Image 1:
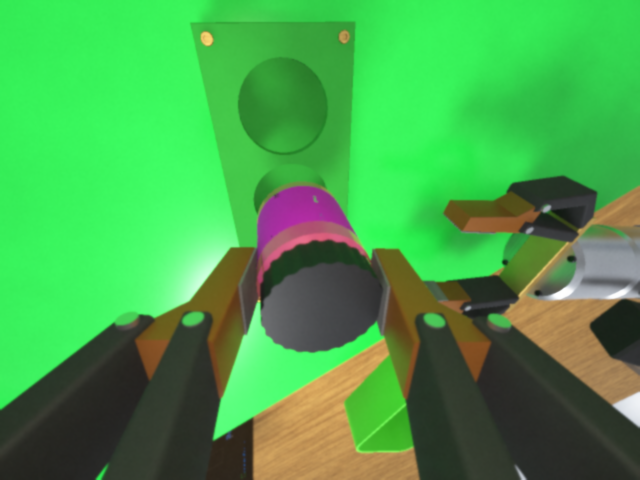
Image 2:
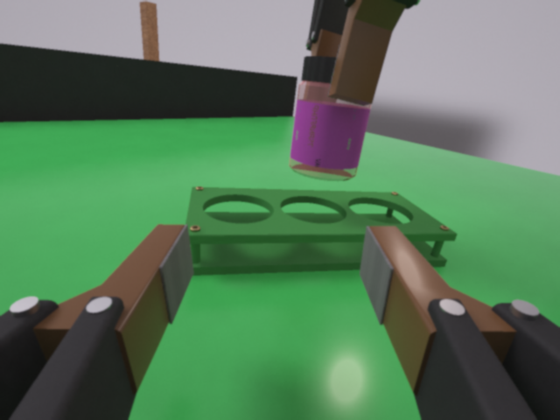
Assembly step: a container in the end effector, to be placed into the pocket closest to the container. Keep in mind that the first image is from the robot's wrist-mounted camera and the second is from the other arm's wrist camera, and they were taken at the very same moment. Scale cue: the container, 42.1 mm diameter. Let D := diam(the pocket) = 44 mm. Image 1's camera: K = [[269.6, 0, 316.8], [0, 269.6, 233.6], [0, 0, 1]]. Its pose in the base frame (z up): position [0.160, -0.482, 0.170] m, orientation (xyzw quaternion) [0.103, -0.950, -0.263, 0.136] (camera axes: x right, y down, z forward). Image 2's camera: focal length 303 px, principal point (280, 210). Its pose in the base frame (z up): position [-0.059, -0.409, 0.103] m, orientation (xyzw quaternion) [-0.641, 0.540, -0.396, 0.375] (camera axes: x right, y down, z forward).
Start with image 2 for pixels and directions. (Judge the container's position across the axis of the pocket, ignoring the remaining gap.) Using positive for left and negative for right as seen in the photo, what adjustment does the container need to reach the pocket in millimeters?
+1.6 mm

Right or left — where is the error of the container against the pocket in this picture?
Right

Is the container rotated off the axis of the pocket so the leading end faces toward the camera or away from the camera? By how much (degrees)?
toward, 1.5°

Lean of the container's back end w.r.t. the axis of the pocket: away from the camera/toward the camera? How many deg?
away, 1.5°
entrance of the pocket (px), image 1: (291, 200)
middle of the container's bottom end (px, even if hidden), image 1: (299, 219)
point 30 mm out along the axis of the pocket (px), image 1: (299, 226)
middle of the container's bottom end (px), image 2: (321, 171)
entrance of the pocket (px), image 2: (313, 208)
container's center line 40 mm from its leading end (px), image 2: (333, 104)
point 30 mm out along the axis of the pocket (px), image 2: (320, 164)
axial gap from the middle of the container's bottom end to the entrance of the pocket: 25.6 mm
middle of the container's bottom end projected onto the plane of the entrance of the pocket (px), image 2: (315, 209)
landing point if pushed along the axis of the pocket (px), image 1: (293, 198)
